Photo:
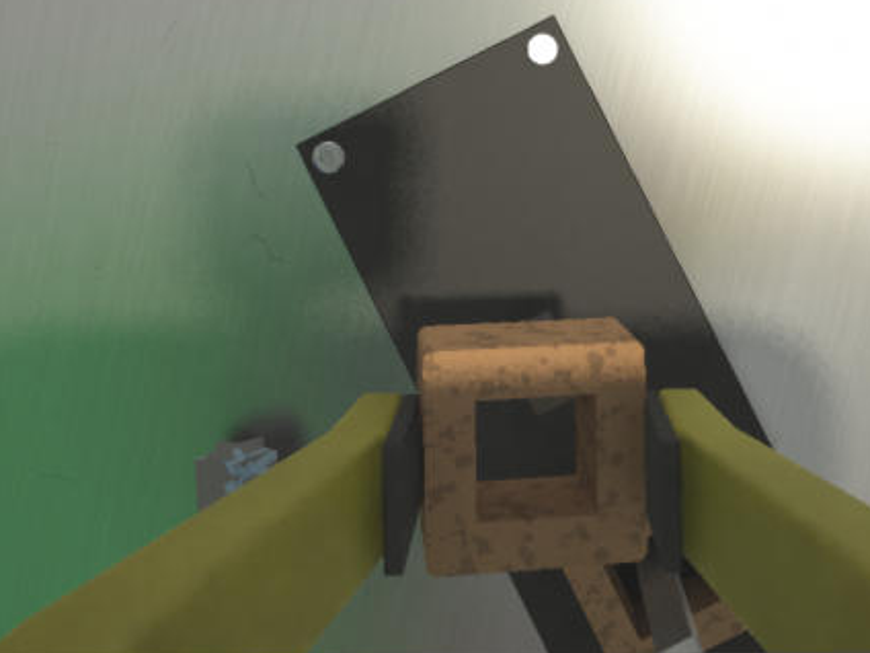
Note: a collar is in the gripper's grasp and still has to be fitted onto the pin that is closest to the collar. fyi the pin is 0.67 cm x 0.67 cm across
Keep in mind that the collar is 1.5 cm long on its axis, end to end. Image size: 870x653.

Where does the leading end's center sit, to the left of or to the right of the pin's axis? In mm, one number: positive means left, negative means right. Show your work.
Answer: Leading end at (521, 423), pin at (546, 389)
Gap along the axis ≈ 12.8 mm
Pushed straight on, it lands at (521, 400)
Its miss has a component of 24.8 px left
Scale that way ≈ 6.01 px/mm
Offset = 24.8 / 6.01 = 4.1 mm
So: +4.1
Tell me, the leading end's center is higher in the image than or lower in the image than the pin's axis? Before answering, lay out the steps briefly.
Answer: Leading end at (521, 423), pin at (546, 389)
Gap along the axis ≈ 12.8 mm
Pushed straight on, it lands at (521, 400)
Its miss has a component of 11.2 px toward the bottom of the picture
Scale that way ≈ 6.05 px/mm
Offset = 11.2 / 6.05 = 1.9 mm
So: lower
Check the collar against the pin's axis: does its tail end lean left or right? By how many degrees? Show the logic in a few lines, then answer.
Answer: Leading end at (521, 423)
10 mm back along its center line: (531, 445)
If it were straight, that would be at (520, 443)
The difference has a component of 10.4 px right
At about 6.87 px/mm, that's 10.4 / 6.87 = 1.5 mm
Its tail end leans asin(1.5 / 10) = 9° that way, so its leading end points left
So: right, 9 degrees
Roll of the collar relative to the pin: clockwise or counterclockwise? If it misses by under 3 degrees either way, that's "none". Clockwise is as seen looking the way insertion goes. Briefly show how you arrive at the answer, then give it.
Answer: Across its leading end, its midline runs from (418, 429) to (620, 417)
Matched to the pin, that would run from (429, 473) to (610, 374)
So it's rolled about 26° clockwise
So: clockwise
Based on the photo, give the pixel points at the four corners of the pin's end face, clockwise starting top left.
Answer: (519, 380), (555, 362), (573, 398), (537, 416)
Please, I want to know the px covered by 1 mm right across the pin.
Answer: 6.0
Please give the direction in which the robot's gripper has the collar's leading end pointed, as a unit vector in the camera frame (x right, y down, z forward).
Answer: [-0.14, -0.01, 0.99]
